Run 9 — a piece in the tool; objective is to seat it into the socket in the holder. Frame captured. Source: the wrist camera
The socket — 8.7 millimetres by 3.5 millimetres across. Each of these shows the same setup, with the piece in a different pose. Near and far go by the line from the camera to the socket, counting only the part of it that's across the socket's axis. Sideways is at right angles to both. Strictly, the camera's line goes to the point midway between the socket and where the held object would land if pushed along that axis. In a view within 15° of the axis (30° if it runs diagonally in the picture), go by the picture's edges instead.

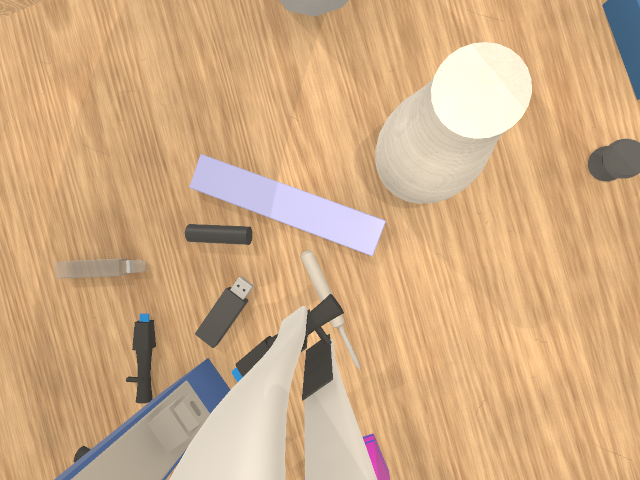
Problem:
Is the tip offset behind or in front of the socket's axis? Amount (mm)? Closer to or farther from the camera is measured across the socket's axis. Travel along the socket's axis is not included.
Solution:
3.4 mm behind

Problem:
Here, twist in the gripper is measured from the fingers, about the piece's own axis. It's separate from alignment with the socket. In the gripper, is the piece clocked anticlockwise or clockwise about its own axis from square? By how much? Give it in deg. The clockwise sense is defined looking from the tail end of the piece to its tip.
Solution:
17° clockwise

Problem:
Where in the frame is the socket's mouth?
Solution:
(195,408)

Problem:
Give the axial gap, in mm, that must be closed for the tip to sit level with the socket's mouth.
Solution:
25.6 mm

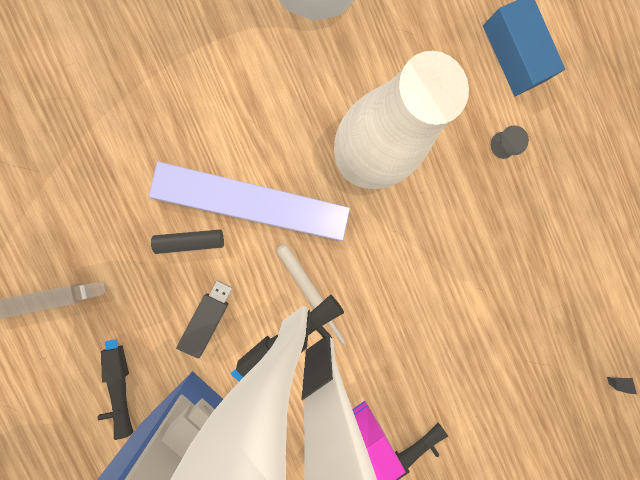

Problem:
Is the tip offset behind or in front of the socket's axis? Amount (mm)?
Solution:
0.2 mm behind

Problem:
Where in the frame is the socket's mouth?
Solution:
(209,411)

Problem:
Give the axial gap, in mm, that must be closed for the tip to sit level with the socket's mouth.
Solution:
20.5 mm

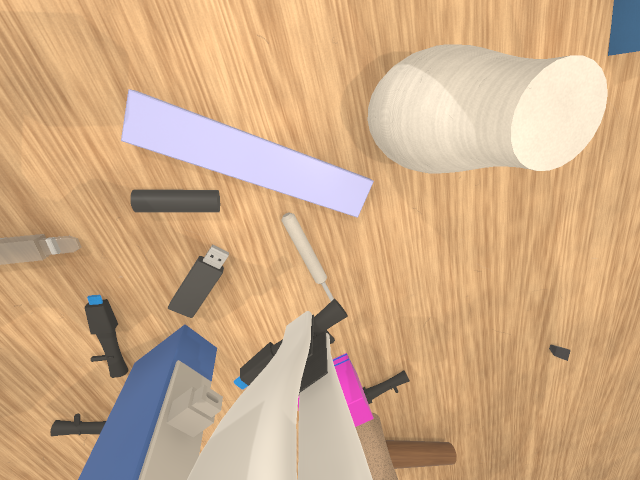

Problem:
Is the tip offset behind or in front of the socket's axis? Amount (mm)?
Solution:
3.3 mm in front

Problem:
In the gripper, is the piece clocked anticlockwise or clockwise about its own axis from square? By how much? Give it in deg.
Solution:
18° anticlockwise

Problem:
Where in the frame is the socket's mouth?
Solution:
(212,397)

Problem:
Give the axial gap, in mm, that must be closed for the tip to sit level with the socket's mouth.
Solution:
18.2 mm

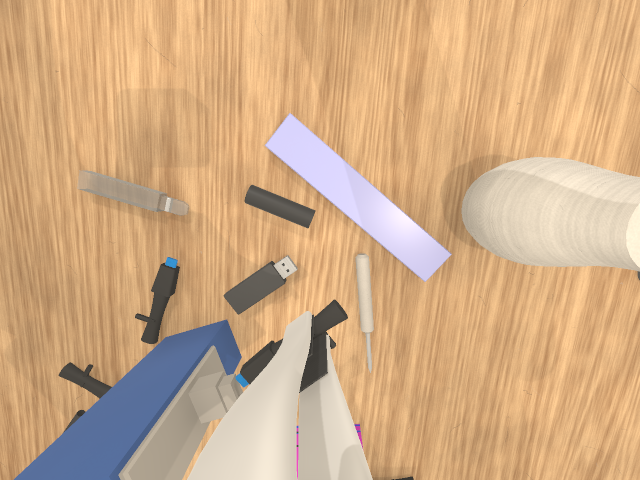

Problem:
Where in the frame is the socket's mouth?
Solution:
(237,389)

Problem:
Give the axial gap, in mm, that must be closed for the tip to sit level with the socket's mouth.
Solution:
2.0 mm
